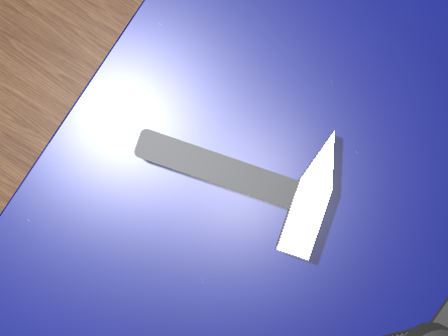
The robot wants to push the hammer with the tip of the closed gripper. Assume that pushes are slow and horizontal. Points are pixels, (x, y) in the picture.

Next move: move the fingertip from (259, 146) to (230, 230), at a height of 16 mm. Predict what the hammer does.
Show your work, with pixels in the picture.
In the picture, it goes mostly down.
The center of mass is at (300, 201).
The push's line passes left of the center of mass.
Pushing down, left of the center of mass, turns it counterclockwise.
Answer: It slides, and turns counterclockwise by about 50° (seen from above).
